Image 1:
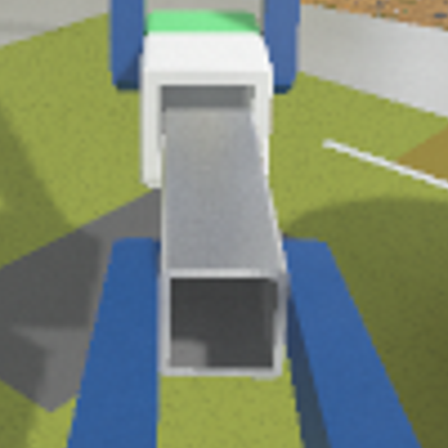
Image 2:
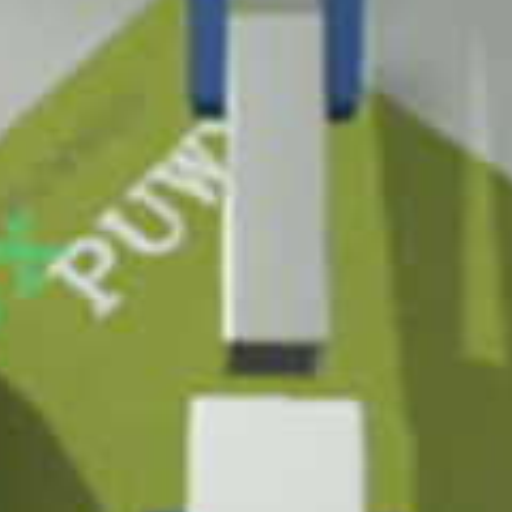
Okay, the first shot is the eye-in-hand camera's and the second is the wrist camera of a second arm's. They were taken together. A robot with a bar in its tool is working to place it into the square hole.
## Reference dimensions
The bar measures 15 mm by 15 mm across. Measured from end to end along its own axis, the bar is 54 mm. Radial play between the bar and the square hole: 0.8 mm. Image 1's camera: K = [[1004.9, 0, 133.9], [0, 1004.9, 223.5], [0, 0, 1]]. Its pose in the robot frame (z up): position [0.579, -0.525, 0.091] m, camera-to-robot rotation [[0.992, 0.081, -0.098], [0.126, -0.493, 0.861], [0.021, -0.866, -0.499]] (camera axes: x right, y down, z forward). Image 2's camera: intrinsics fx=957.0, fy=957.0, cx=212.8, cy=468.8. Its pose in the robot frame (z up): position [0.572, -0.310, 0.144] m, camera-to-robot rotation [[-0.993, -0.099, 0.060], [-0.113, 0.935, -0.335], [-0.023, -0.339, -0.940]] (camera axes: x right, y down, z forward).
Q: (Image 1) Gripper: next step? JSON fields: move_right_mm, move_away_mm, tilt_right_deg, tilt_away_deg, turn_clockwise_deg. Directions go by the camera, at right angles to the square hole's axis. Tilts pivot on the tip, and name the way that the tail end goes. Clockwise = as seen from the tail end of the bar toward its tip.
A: {"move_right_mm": 0.0, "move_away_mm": 0.0, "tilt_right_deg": 0, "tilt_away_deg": 0, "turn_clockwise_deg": 0}
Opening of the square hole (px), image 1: (205, 129)
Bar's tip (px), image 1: (207, 151)
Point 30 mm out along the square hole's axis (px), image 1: (211, 201)
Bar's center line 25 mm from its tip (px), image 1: (213, 217)
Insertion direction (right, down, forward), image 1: [0.03, -0.44, 0.90]
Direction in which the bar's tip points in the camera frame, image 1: [0.03, -0.44, 0.90]
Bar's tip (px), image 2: (272, 359)
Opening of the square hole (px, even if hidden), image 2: (272, 426)
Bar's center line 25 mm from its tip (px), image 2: (272, 208)
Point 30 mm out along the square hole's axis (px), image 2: (272, 239)
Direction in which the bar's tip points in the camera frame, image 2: [-0.02, 0.96, -0.28]
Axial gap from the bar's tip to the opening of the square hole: 10.3 mm
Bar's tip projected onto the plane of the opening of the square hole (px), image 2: (272, 426)
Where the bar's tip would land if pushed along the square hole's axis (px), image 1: (205, 129)
